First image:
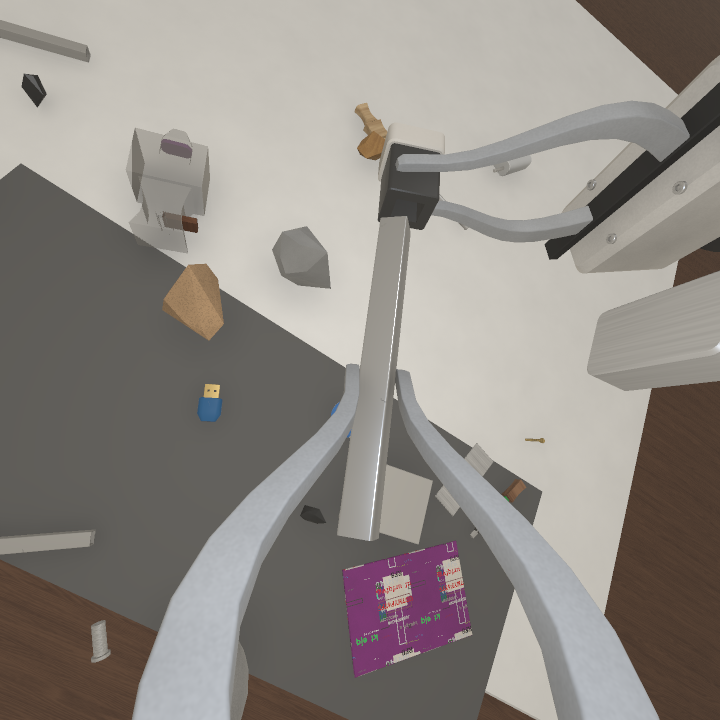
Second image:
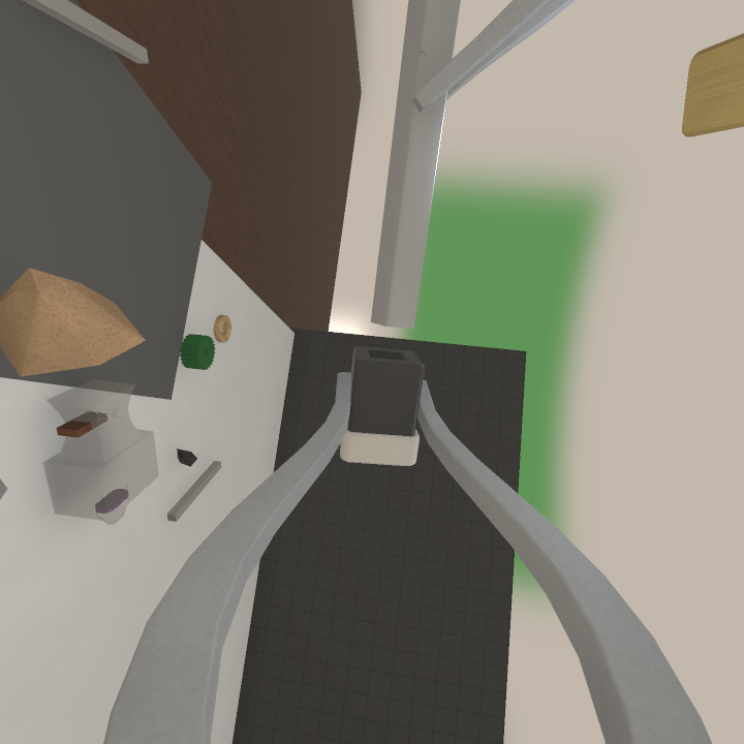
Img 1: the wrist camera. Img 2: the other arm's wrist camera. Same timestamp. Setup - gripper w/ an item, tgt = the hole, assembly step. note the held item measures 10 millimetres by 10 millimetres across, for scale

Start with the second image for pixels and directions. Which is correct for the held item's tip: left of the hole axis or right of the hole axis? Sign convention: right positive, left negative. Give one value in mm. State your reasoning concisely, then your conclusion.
Leading end at x=392, y=325, hole at x=387, y=355
Gap along the axis ≈ 8.4 mm
Pushed straight in, it lands at x=388, y=352
Its miss has a component of 1.2 px right
Scale that way ≈ 3.33 px/mm
Offset = 1.2 / 3.33 = 0.4 mm
So: +0.4
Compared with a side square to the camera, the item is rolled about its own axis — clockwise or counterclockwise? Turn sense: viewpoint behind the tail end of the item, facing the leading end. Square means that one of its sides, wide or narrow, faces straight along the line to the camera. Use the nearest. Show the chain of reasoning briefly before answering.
Across its leading end, its midline runs from x=377, y=324 to x=405, y=326
Square to the camera, that would run from x=375, y=323 to x=408, y=327
So it's rolled about 32° counterclockwise
So: counterclockwise
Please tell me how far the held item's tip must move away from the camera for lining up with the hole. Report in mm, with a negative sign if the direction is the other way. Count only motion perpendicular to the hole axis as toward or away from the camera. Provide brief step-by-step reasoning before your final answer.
The second image: leading end at x=392, y=325, hole at x=387, y=355
The first image: leading end at x=395, y=226, hole at x=406, y=211
Let g be the gap along the axis, d the offset away from the second image's camera, and s the offset to the right in the second image
s ≈ 0.4 mm
In the second image it looks 9.1 mm out along the axis: 0.98 g + 0.21 d = 9.1
In the first image it looks -3.8 mm across the axis (right is positive): -0.93 d + 0.36 s = -3.8
Solving: g = 8.4 mm, d = 4.2 mm
So: -4.2
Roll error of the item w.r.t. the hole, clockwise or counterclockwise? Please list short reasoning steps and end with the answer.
Across its leading end, its midline runs from x=377, y=324 to x=405, y=326
Matched to the hole, that would run from x=375, y=323 to x=408, y=327
So it's rolled about 24° counterclockwise
So: counterclockwise
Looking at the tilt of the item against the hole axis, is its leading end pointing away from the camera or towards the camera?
towards
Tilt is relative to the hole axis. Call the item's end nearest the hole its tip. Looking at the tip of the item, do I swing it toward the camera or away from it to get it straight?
Away
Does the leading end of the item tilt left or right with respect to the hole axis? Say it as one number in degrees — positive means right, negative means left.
0
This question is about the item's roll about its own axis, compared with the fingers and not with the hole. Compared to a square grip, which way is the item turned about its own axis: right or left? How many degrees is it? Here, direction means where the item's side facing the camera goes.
21 degrees right
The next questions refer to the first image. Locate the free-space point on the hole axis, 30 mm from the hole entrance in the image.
x=402, y=280
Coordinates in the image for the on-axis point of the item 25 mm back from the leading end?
x=388, y=284
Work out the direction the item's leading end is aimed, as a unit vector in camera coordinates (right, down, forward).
[0.13, -0.94, 0.32]
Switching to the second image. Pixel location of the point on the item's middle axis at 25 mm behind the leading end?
x=403, y=238
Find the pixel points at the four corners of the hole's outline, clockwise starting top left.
x=368, y=349, x=402, y=352, x=407, y=360, x=370, y=357
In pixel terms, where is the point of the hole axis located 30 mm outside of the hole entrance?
x=400, y=249
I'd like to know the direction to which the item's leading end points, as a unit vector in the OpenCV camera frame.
[-0.12, 0.97, 0.21]
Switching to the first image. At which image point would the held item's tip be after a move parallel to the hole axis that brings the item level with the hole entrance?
x=397, y=207
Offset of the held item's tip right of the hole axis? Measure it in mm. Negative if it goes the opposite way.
-3.8
